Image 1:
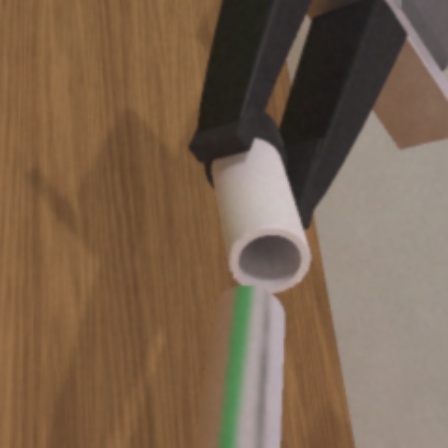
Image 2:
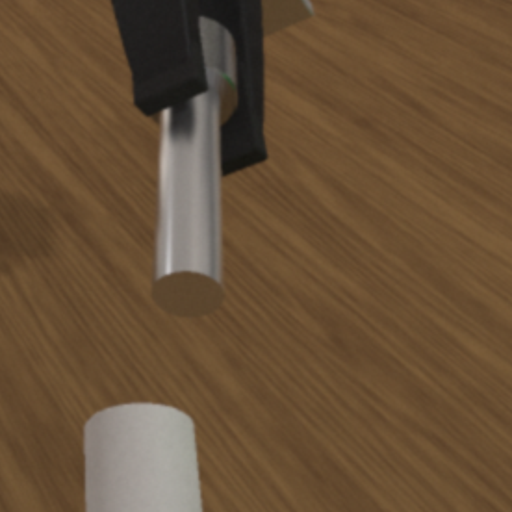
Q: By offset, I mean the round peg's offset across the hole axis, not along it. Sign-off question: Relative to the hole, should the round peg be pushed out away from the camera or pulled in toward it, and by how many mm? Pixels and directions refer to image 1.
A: Out away from the camera, 7.7 mm
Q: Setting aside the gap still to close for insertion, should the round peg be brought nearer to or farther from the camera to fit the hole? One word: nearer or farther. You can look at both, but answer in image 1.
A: farther
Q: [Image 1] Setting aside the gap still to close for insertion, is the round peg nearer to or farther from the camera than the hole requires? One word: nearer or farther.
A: nearer
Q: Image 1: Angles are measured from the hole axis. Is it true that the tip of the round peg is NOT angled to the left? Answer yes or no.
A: yes
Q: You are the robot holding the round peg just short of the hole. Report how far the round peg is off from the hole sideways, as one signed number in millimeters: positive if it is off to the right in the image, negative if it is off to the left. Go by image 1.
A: -5.6 mm
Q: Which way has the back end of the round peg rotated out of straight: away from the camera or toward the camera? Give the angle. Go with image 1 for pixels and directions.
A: Toward the camera, 3°
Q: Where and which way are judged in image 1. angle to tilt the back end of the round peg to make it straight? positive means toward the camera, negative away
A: -3°
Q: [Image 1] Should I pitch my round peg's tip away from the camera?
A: No.
